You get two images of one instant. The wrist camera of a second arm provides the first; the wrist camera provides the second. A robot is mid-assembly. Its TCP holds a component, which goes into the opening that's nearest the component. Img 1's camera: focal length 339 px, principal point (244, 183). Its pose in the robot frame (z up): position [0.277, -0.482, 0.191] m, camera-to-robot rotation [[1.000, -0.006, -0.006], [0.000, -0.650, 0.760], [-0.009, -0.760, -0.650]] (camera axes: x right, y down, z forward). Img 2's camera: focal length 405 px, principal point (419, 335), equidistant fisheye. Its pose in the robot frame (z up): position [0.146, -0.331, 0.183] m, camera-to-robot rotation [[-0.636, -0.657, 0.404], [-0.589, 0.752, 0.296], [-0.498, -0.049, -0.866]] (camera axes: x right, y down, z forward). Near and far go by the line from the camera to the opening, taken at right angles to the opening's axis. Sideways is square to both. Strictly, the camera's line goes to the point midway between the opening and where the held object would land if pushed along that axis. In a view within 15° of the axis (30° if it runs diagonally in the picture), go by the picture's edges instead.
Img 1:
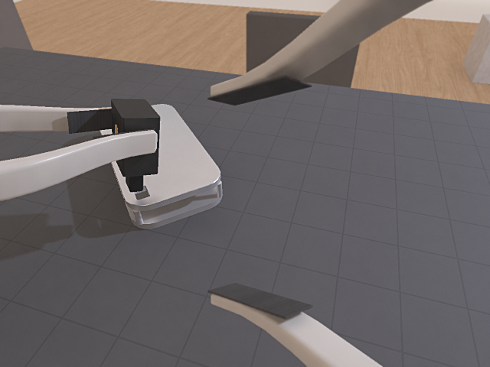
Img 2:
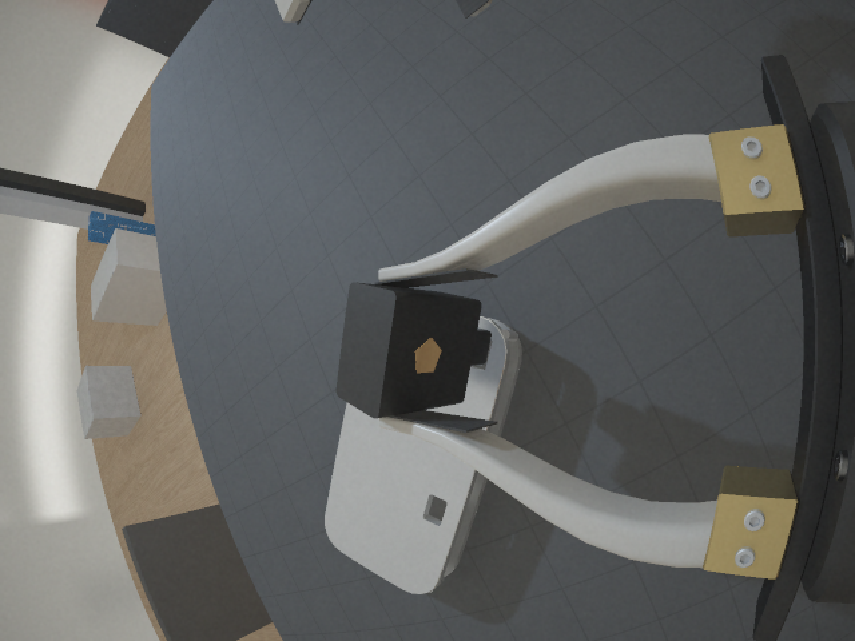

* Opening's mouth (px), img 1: (141, 192)

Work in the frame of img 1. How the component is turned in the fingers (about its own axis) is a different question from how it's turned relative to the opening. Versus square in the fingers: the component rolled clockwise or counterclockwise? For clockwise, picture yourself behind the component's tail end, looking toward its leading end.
Clockwise
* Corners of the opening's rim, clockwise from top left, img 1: (132, 189), (145, 185), (150, 196), (137, 200)
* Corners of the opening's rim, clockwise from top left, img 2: (472, 333), (492, 339), (484, 371), (464, 365)

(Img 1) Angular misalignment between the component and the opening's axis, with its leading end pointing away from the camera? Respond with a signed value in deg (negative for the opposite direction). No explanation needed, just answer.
-7

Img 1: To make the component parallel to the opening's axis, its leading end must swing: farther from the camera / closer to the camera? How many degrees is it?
Farther, 7°
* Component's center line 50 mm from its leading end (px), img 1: (134, 123)
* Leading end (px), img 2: (480, 345)
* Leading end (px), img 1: (134, 187)
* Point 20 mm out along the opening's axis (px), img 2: (459, 352)
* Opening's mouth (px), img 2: (478, 352)

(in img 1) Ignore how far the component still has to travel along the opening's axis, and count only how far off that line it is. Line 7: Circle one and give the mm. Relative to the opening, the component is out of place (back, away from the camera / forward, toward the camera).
Forward, toward the camera, 4.4 mm

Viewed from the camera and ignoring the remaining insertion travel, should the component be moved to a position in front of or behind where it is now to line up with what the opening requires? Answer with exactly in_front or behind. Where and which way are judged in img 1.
behind
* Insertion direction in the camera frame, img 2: [0.50, 0.05, 0.87]
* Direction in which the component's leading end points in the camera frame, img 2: [0.71, 0.00, 0.71]
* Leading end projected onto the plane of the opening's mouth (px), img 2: (488, 346)
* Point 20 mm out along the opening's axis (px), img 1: (135, 172)
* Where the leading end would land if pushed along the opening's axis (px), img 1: (137, 197)

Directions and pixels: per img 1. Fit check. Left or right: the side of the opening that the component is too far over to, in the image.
Left
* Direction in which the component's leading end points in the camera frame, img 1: [-0.16, 0.87, 0.47]

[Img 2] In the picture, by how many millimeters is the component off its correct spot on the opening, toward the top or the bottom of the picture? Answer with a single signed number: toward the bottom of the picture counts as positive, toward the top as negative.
-3.1 mm

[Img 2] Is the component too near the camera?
Yes

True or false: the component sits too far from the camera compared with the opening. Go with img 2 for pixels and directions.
False
